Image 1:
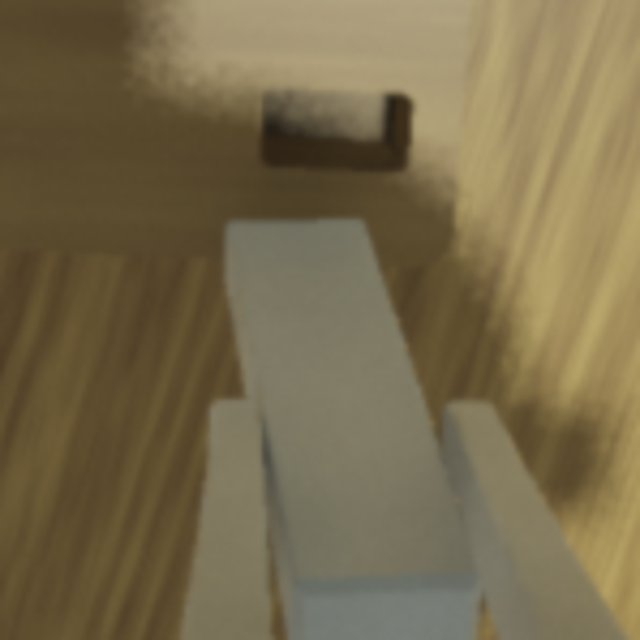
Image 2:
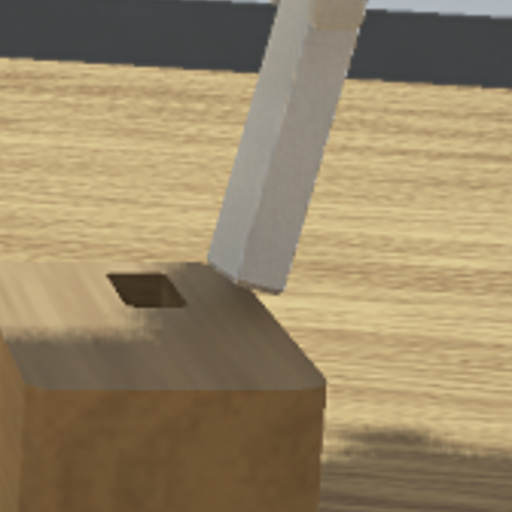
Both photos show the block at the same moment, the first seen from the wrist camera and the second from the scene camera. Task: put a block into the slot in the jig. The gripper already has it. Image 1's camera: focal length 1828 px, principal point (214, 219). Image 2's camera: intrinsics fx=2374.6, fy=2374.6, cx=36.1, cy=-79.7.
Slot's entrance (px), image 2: (146, 289)
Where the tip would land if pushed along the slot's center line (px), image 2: (241, 298)
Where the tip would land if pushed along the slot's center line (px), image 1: (292, 241)
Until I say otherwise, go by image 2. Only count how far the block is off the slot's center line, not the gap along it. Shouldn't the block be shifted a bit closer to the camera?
No
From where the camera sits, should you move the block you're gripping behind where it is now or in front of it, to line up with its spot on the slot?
Behind
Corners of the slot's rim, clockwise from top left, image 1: (263, 87), (414, 93), (409, 173), (259, 166)
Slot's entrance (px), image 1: (336, 130)
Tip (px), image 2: (242, 281)
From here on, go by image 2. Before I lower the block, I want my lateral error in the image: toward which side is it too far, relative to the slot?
The right.
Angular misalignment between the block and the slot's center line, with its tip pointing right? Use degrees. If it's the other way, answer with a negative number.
-13
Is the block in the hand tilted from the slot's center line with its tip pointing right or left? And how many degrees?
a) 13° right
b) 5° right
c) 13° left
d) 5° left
c
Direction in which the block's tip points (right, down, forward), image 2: [-0.28, 0.96, -0.01]
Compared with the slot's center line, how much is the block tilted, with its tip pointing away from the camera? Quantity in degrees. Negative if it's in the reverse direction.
-9
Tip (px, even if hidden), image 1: (293, 246)
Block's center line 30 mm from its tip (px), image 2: (300, 79)
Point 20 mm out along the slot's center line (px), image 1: (347, 162)
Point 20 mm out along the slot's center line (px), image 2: (153, 153)
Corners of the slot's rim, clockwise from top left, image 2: (104, 272), (164, 273), (189, 307), (126, 307)
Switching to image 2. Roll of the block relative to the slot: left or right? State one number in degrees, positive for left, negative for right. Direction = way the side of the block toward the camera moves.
-2
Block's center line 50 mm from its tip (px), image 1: (359, 507)
